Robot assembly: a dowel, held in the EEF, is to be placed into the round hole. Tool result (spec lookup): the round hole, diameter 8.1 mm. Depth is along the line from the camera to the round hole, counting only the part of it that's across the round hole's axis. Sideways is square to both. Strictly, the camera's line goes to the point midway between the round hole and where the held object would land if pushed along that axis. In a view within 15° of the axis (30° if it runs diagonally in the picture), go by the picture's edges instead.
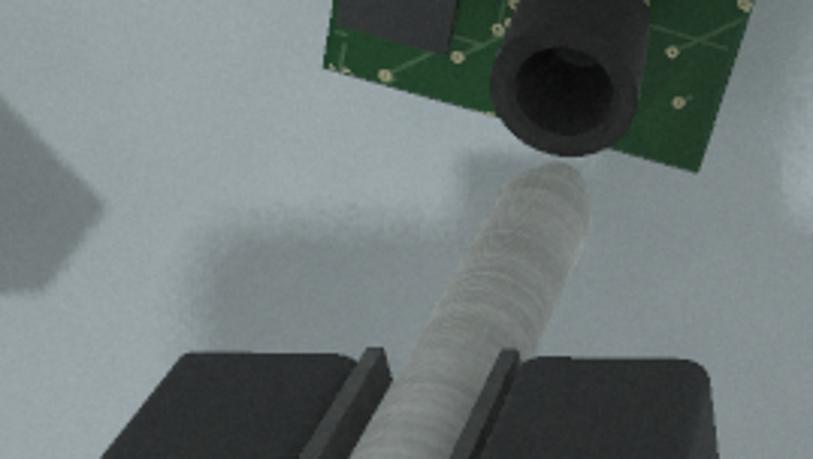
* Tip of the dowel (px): (559, 183)
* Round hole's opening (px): (563, 95)
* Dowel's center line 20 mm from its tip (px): (490, 322)
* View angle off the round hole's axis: 26.3°
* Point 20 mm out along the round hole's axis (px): (530, 215)
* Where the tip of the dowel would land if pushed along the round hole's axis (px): (567, 153)
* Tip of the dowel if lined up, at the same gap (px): (555, 124)
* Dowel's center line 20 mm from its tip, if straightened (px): (525, 320)
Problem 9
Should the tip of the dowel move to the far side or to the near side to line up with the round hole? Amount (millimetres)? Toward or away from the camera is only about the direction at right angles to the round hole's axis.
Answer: 5.2 mm to the near side
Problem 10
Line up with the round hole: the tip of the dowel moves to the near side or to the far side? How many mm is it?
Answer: 5.2 mm to the near side
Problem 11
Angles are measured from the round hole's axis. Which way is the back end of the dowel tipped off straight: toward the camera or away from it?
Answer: The back end is tipped away from the camera.
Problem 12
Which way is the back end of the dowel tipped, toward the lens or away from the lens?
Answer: Away from the lens
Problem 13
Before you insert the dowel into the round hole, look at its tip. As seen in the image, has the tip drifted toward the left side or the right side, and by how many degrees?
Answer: The right side, 6.5 degrees
